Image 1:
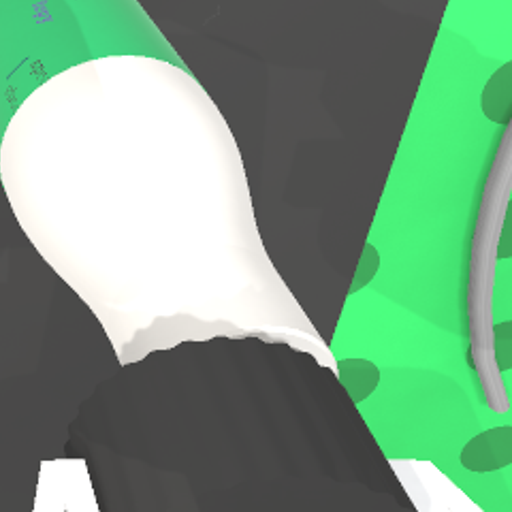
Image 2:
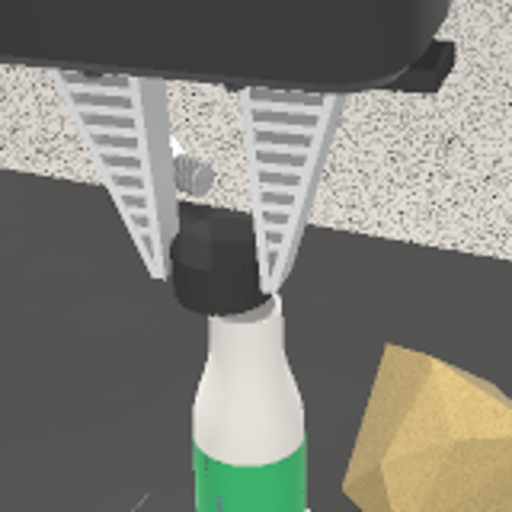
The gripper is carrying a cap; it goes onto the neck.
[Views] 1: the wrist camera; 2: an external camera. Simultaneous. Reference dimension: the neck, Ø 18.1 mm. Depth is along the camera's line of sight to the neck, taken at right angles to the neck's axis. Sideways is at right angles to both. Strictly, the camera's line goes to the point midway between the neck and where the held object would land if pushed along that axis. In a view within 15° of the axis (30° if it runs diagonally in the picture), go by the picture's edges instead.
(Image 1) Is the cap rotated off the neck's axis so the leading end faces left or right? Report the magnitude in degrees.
3 degrees right

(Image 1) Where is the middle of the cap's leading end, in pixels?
(206, 439)

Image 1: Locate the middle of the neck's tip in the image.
(242, 401)

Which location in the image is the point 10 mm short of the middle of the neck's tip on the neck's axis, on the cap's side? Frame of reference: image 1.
(296, 499)

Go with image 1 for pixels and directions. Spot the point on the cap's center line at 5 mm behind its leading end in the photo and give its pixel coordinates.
(226, 490)

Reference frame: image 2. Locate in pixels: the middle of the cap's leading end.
(225, 288)

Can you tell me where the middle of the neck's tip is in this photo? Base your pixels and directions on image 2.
(245, 303)

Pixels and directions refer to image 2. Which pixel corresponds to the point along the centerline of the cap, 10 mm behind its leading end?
(221, 253)

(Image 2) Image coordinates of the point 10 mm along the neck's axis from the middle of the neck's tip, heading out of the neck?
(244, 269)

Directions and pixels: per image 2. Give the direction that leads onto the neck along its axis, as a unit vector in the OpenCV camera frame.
[0.08, 0.85, 0.52]

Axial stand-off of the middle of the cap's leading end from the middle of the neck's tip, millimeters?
3.6 mm

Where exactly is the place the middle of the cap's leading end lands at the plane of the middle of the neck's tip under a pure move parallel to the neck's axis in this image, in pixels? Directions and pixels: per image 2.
(225, 300)

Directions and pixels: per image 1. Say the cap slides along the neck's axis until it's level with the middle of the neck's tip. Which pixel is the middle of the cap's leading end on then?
(190, 405)

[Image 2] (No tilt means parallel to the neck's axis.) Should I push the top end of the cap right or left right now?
Right

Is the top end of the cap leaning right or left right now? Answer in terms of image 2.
Left

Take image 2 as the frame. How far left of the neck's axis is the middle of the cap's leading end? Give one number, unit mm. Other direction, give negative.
4.7

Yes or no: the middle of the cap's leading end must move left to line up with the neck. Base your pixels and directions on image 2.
no

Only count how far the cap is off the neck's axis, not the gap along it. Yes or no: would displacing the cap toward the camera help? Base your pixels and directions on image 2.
Yes

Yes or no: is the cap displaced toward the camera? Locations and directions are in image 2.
No
